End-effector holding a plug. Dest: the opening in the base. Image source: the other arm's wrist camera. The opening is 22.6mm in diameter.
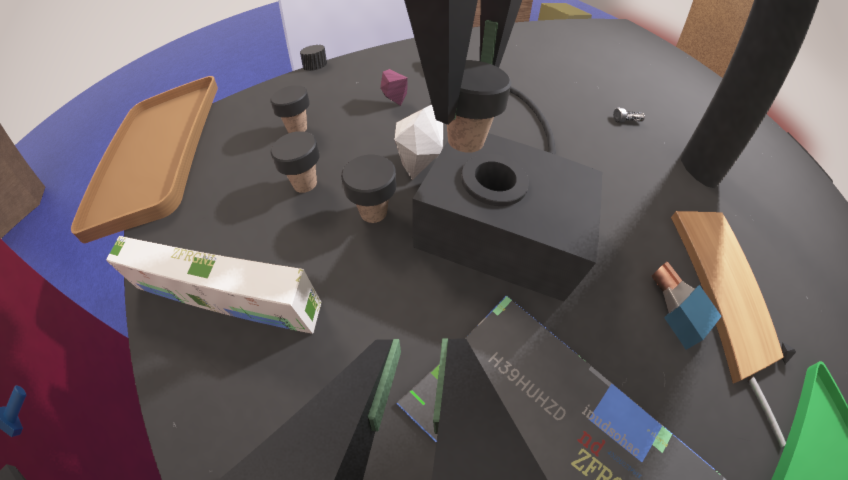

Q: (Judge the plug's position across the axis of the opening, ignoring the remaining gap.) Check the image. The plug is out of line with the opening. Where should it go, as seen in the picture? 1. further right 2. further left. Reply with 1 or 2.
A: 1
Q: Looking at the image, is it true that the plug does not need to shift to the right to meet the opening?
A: No
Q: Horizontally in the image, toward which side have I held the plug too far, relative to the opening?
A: The left.
